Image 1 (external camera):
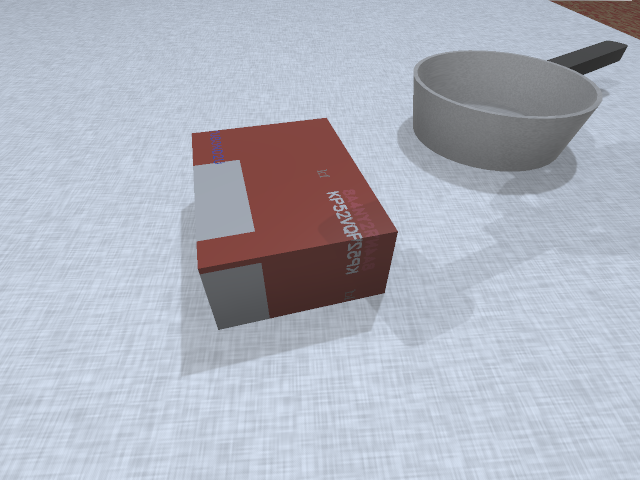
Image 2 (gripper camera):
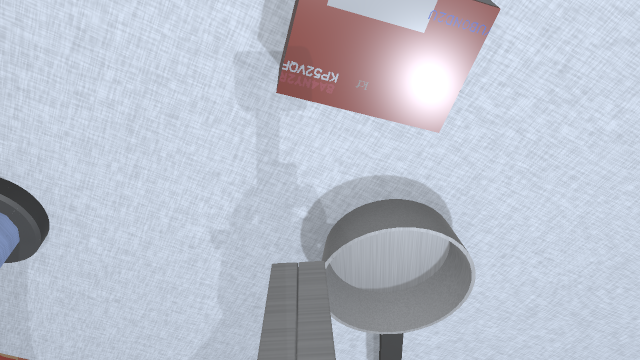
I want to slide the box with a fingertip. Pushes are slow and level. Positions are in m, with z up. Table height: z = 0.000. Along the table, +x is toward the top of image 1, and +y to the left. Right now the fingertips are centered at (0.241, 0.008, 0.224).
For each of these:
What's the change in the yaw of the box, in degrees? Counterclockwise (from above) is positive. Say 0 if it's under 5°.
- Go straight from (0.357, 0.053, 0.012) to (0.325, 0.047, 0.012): 0
